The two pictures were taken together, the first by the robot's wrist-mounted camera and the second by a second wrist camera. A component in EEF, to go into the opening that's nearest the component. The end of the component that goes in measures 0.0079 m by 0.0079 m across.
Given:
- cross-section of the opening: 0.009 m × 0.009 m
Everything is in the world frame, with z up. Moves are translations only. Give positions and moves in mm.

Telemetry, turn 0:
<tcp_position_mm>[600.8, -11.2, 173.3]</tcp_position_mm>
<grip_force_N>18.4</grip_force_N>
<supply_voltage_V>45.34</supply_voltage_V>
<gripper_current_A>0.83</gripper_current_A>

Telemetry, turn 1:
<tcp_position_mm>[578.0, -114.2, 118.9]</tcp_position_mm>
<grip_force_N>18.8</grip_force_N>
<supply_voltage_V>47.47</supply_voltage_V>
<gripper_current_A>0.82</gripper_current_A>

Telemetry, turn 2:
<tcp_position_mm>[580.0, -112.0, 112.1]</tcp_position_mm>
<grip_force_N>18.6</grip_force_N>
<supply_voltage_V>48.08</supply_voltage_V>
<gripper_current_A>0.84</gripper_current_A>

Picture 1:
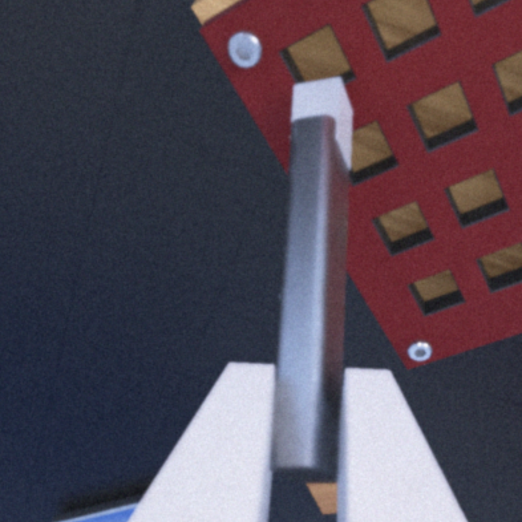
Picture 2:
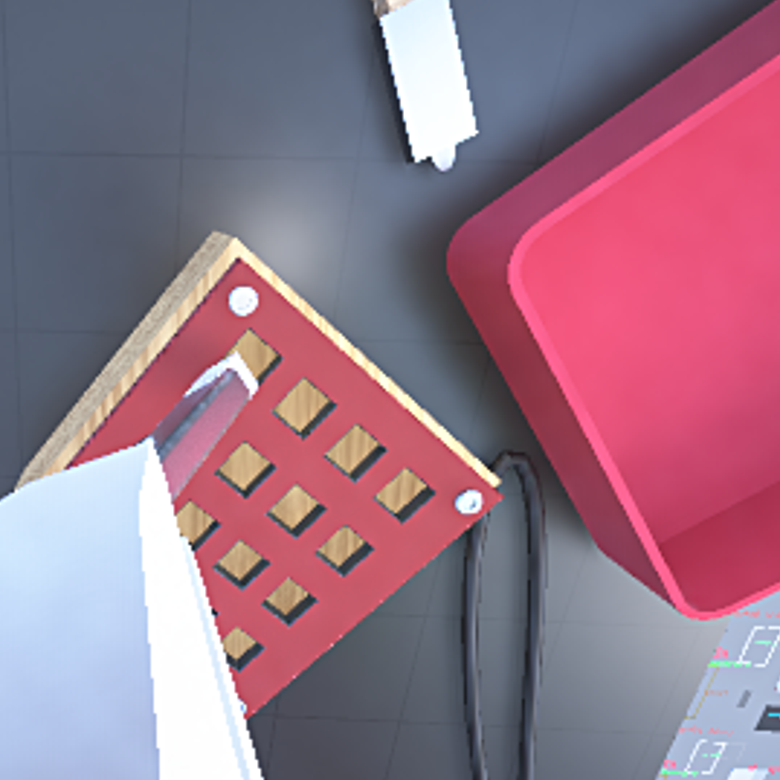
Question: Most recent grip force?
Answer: 18.6 N
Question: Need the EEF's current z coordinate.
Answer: 112.1 mm
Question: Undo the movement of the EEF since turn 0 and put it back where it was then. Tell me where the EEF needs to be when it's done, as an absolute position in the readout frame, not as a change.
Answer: [600.8, -11.2, 173.3]
